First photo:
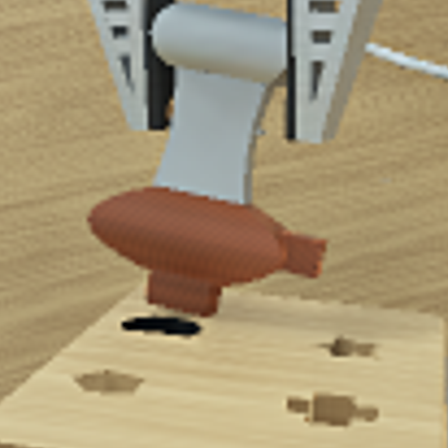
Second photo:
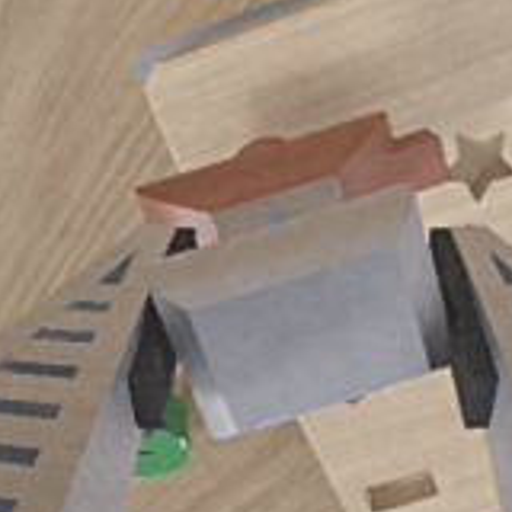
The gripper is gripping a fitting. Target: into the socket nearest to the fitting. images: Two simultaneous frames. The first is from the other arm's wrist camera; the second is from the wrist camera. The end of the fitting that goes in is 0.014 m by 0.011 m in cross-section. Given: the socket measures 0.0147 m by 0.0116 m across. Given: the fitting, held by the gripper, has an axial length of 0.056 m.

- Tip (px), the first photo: [180, 307]
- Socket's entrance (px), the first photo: [161, 327]
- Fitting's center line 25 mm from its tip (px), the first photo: [206, 176]
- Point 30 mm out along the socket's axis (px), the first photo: [170, 161]
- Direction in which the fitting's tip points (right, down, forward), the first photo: [-0.20, 0.96, 0.21]
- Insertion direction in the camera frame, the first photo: [-0.07, 0.96, 0.27]
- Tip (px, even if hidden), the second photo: [270, 178]
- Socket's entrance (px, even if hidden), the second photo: [287, 232]
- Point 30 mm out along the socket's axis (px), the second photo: [289, 333]
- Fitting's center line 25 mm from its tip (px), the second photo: [283, 229]
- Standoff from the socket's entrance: 1 mm
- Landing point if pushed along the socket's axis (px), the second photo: [270, 175]
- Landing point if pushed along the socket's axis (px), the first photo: [180, 313]
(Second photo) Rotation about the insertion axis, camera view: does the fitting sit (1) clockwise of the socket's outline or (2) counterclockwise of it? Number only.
1
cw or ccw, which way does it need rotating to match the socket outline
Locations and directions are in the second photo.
ccw
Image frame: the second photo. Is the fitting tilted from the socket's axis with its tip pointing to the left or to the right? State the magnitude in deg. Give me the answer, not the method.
Left, 5°
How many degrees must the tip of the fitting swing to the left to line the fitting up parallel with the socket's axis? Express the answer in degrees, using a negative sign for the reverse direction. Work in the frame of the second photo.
-5
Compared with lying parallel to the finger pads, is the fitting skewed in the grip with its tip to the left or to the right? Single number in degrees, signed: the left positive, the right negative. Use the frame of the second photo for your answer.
+7
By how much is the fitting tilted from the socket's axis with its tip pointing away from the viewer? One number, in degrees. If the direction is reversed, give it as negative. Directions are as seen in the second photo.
+7
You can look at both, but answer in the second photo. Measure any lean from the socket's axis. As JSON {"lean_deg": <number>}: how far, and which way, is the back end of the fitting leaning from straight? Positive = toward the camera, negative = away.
{"lean_deg": 7}
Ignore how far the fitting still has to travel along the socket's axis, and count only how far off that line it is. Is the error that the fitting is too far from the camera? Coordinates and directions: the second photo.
No
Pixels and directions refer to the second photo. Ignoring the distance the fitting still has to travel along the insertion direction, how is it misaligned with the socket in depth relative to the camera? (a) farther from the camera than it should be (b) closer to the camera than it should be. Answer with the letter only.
b
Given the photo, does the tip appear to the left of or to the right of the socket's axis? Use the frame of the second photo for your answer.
Left
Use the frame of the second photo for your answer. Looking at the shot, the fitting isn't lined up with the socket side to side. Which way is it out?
Left
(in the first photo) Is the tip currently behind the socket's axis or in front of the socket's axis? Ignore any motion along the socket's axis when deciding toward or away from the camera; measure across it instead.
Behind
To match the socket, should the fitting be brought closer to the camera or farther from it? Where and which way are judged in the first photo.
Closer
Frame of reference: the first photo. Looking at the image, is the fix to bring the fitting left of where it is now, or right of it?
The fix is to bring it left.
